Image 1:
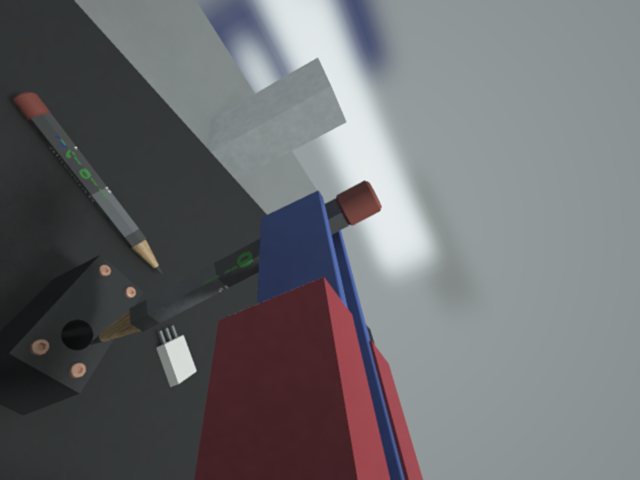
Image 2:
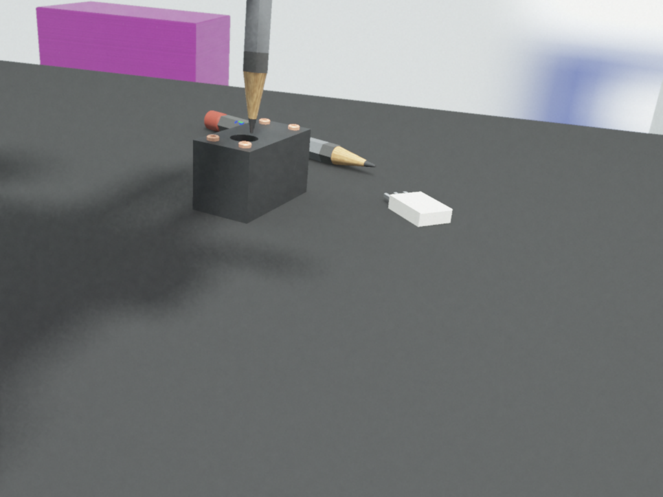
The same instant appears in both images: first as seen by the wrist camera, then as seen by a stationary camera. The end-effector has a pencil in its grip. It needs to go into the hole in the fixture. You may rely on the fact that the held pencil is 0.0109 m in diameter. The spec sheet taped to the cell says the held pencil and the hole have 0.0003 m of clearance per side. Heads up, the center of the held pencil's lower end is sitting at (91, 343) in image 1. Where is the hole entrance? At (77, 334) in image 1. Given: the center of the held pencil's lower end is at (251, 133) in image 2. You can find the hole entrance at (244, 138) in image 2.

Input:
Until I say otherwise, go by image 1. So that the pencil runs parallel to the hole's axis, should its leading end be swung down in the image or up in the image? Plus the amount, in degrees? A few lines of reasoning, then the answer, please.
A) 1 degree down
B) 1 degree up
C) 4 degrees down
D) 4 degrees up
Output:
Leading end at (91, 343)
50 mm back along its center line: (201, 285)
If it were straight, that would be at (200, 296)
The difference has a component of 9.4 px up in the image
At about 2.95 px/mm, that's 9.4 / 2.95 = 3.2 mm
Its back end leans asin(3.2 / 50) = 4° that way, so its leading end points down in the image
Final answer: D
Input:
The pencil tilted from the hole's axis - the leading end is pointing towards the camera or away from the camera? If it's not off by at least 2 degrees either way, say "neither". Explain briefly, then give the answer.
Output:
If it were straight, the pencil would be seen about 38° from end-on
It's seen about 41° from end-on
Its back end leans 41 - 38 = 3° away from the camera, so its leading end points towards the camera
Final answer: Towards
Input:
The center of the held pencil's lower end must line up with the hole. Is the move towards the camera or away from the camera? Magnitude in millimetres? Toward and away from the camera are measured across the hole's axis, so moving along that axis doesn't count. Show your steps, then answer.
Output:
Image 1: leading end at (91, 343), hole at (77, 334)
Image 2: leading end at (251, 133), hole at (244, 138)
Let g be the gap along the axis, d the offset away from image 1's camera, and s the offset downward in image 1
s ≈ 5.0 mm
In image 1 it looks 2.3 mm out along the axis: 0.6 g + 0.8 d - 0.02 s = 2.3
In image 2 it looks 2.0 mm out along the axis: 0.97 g + 0.11 d - 0.22 s = 2.0
Solving: g = 3.1 mm, d = 0.7 mm
Final answer: Towards, 0.7 mm
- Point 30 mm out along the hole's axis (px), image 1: (140, 306)
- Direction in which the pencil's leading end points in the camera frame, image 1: [-0.88, 0.45, 0.17]
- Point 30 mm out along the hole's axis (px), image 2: (246, 61)
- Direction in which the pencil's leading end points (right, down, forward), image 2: [-0.09, 0.95, 0.31]
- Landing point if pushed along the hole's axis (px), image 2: (251, 141)
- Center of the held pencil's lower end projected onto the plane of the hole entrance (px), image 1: (85, 346)
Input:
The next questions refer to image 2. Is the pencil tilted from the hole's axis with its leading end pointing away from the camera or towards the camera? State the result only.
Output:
Towards
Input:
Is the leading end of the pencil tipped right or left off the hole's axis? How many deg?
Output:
Left, 1 degree
